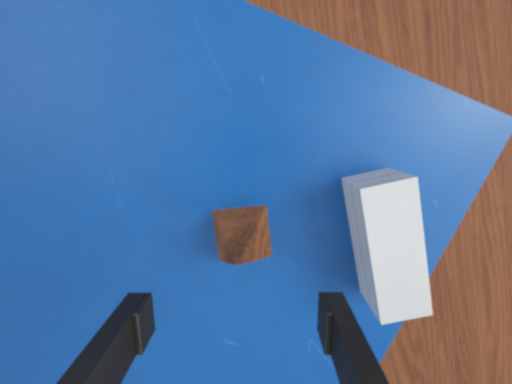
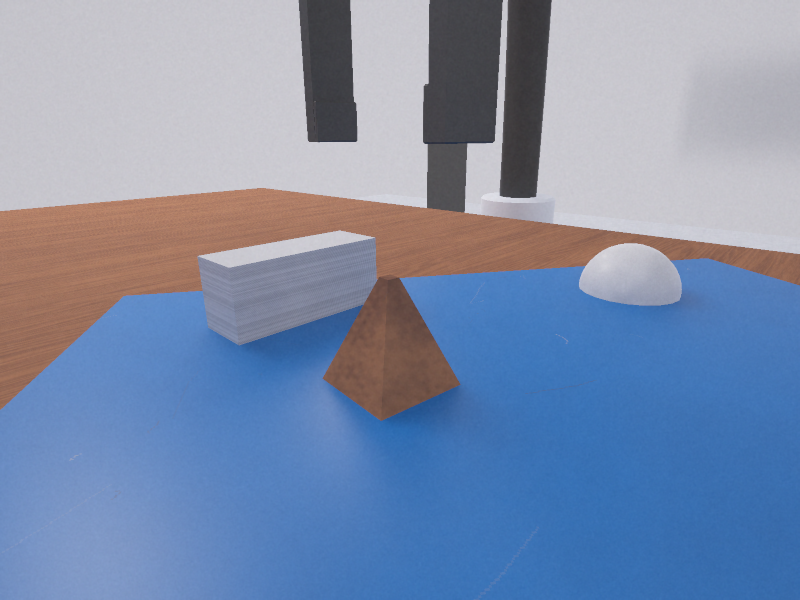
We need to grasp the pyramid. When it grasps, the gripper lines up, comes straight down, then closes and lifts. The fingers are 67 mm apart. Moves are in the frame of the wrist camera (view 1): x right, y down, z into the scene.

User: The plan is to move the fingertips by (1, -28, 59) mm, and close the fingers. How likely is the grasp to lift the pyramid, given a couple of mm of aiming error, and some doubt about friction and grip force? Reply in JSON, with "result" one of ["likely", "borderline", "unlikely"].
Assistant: {"result": "borderline"}

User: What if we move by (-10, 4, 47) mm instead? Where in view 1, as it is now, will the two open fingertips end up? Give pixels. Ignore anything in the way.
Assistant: (165, 283) and (282, 282)

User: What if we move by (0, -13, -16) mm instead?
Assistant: (137, 294) and (327, 293)

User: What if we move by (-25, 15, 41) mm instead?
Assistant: (136, 307) and (256, 306)

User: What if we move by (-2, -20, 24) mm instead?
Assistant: (168, 251) and (303, 250)
